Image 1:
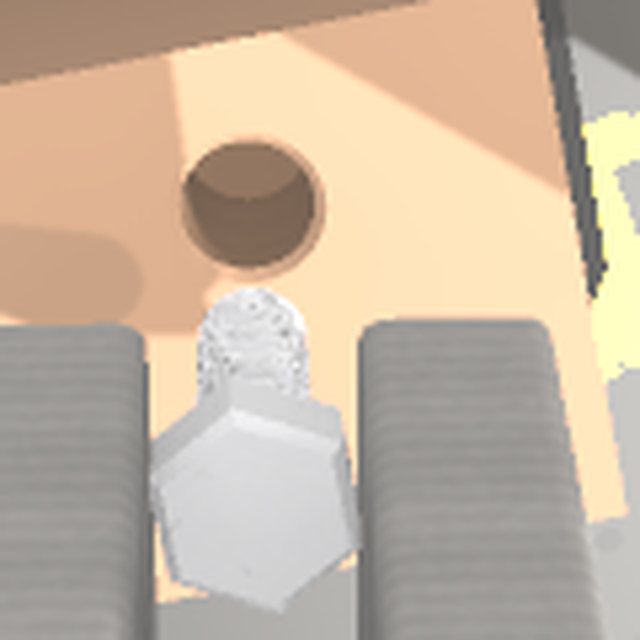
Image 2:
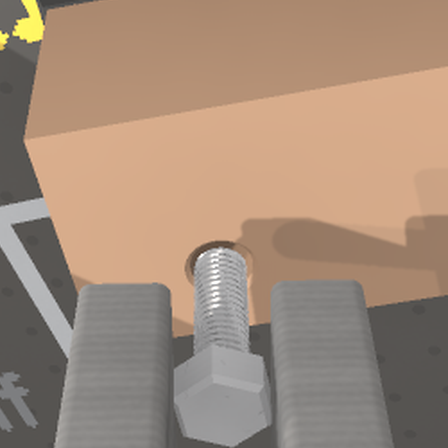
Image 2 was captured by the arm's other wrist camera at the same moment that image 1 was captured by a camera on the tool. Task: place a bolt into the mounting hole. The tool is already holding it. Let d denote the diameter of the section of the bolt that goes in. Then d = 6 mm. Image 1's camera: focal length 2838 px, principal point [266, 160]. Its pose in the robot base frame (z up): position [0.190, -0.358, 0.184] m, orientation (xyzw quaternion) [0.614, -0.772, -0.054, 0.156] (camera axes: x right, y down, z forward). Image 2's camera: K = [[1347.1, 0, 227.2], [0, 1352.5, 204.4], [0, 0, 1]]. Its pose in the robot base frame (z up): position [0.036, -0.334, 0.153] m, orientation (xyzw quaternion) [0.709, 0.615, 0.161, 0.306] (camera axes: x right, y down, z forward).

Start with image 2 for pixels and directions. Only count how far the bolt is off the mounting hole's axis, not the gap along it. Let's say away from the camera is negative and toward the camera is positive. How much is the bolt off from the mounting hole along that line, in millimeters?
+5 mm
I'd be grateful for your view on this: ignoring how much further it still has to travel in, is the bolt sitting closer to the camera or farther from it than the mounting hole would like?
closer
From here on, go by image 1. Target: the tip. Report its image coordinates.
[252, 336]
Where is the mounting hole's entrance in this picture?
[247, 208]
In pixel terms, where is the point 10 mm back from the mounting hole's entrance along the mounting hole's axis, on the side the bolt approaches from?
[248, 271]
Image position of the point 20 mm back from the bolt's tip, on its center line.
[255, 492]
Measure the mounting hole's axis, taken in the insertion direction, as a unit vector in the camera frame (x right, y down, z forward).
[-0.01, -0.31, 0.95]
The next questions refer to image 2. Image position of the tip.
[220, 266]
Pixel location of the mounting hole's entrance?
[221, 268]
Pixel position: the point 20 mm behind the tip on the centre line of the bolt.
[222, 394]
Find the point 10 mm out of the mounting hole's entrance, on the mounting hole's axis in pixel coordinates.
[222, 326]
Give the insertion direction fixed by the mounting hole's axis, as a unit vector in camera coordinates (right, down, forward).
[-0.02, -0.61, 0.79]
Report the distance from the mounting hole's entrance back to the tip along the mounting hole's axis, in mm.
6 mm
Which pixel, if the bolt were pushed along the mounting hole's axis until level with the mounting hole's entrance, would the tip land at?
[219, 234]
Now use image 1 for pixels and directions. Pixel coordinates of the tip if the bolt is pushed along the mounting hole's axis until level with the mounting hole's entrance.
[251, 298]
